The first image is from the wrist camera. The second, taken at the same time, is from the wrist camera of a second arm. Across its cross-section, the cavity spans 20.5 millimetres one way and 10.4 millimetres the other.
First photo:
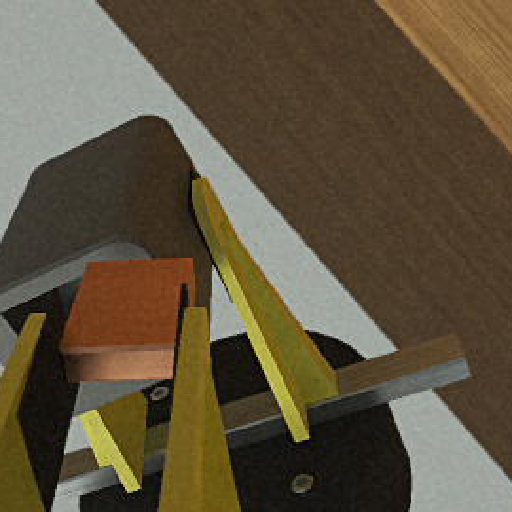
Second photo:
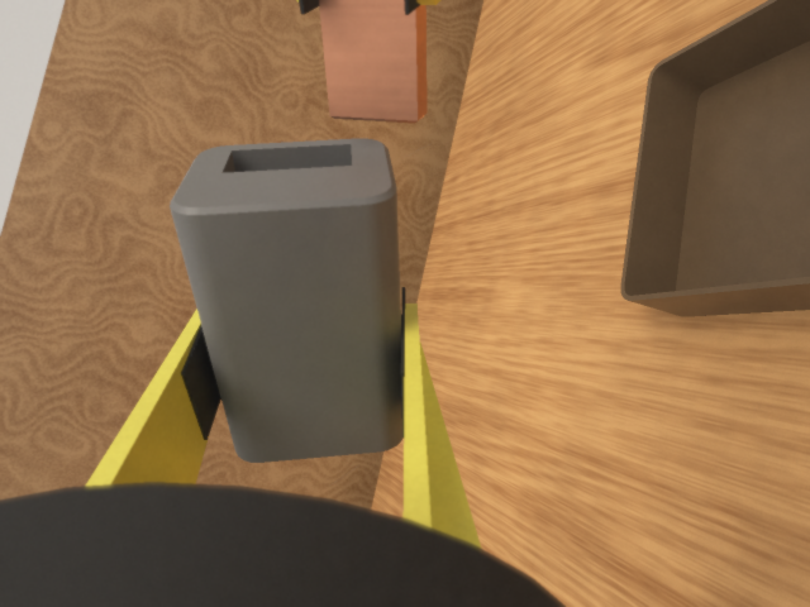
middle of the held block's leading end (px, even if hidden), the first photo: [142, 274]
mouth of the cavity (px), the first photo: [73, 312]
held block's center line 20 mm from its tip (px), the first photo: [126, 348]
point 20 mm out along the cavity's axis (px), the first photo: [51, 391]
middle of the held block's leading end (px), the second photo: [378, 117]
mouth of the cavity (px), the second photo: [289, 157]
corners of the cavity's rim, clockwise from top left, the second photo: [231, 150], [350, 144], [352, 165], [221, 172]
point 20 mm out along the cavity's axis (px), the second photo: [271, 26]
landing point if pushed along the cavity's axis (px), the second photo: [379, 145]
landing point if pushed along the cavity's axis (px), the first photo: [145, 257]
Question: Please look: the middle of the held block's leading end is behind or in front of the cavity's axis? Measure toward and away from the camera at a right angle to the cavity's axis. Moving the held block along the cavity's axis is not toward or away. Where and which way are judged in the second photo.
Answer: behind
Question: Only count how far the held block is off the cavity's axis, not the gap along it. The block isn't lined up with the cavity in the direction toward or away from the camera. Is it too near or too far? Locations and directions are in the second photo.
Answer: Too far
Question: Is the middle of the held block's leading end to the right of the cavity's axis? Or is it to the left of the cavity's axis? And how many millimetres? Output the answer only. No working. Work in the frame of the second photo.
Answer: right, 15.4 mm
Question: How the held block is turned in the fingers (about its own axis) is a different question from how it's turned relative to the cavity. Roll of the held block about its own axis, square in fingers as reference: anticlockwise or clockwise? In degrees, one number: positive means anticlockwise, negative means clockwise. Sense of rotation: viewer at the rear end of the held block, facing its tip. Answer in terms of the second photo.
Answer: 0
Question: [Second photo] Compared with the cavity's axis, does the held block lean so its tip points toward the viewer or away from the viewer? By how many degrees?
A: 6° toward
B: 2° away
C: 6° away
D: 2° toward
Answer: D
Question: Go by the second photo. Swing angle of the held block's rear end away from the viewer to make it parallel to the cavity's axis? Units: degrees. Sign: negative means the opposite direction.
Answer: -2
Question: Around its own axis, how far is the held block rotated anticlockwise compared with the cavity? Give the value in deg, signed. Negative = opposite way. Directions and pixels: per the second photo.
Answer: -24
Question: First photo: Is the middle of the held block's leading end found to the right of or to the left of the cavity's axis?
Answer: right
